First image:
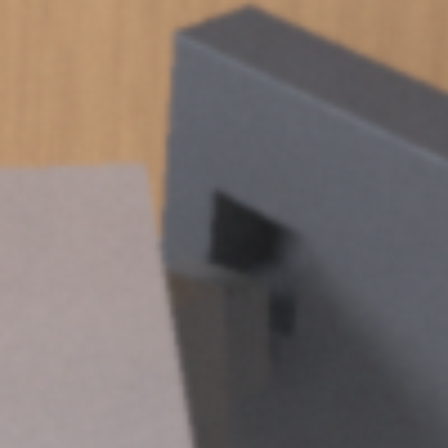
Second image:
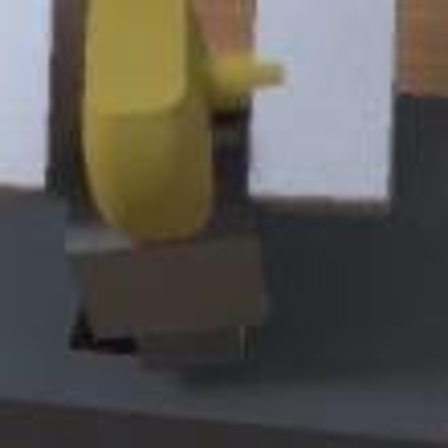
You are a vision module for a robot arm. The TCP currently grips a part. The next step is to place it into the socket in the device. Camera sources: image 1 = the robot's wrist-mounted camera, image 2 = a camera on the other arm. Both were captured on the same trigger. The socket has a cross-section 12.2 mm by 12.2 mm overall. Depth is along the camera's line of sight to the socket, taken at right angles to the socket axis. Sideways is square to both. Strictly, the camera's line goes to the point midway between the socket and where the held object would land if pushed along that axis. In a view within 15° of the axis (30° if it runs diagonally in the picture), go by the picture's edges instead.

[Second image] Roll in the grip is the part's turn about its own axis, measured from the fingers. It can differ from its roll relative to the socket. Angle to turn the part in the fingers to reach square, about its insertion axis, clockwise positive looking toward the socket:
+6.7°

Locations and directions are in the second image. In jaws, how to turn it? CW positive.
+6.7°

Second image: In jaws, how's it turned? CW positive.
-6.7°

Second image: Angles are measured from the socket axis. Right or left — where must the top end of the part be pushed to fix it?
It must be pushed to the right.

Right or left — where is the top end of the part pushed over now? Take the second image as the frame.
It is pushed over to the left.

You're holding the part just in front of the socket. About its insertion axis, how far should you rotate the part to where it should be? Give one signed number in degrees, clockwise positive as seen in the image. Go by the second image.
+11.2°

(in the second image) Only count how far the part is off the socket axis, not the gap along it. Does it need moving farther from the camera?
Yes.

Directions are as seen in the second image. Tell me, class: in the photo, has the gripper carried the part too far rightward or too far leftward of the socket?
It has carried it too far rightward.
